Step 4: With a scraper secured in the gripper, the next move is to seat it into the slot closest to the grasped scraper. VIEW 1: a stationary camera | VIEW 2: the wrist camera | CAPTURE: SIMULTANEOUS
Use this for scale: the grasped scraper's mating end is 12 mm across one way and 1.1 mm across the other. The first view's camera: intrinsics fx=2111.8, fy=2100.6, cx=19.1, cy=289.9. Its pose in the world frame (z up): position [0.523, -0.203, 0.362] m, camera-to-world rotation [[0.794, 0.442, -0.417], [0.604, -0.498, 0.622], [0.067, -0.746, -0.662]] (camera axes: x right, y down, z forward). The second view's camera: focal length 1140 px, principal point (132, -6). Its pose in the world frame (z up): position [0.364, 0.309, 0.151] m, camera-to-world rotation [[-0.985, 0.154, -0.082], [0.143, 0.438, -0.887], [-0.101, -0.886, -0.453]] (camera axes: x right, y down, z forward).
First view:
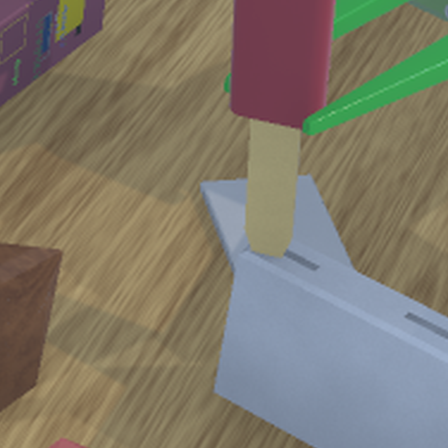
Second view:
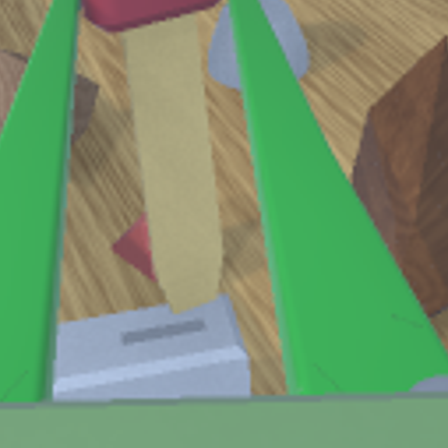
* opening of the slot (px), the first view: (295, 257)
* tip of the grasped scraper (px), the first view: (267, 253)
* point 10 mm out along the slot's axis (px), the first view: (301, 227)
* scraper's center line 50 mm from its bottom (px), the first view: (276, 114)
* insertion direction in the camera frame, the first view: [-0.07, 0.75, 0.66]
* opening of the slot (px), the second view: (163, 331)
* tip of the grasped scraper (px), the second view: (194, 306)
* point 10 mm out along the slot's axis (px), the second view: (157, 283)
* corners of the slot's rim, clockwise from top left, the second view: (120, 333), (203, 318), (206, 329), (122, 345)
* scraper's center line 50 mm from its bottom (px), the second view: (157, 14)
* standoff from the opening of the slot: 0.4 mm
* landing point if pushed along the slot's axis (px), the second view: (194, 308)
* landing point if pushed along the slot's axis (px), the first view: (266, 255)

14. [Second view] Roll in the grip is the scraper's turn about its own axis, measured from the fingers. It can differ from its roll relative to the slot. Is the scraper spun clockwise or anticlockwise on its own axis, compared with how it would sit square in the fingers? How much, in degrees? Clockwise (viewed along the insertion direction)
anticlockwise, 24°

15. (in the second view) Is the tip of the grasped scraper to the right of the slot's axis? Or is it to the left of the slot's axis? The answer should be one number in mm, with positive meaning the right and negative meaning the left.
5.4

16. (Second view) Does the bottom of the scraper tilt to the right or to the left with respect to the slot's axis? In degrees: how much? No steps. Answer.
right, 1°

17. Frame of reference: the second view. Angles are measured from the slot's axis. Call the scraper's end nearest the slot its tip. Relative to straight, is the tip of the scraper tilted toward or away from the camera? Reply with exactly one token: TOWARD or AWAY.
TOWARD

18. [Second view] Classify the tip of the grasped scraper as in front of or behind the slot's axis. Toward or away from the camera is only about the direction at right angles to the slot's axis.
behind

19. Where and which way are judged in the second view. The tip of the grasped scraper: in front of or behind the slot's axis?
behind

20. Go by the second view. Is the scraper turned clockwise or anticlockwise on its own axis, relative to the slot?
anticlockwise

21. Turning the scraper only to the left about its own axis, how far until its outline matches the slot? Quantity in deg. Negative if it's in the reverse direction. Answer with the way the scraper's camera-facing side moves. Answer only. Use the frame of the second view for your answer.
17

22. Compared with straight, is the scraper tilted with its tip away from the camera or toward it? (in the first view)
It's tilted with its tip away from the camera.

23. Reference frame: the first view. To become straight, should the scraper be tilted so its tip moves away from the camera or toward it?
It should be tilted so its tip moves toward the camera.
